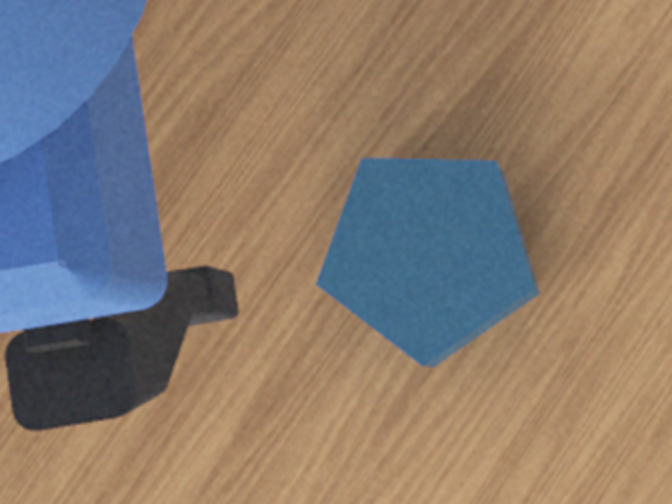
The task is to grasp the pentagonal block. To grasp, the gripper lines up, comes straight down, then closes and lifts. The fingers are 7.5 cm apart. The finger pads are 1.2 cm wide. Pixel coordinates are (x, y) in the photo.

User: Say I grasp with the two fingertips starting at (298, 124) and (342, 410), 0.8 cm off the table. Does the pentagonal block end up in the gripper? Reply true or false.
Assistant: false
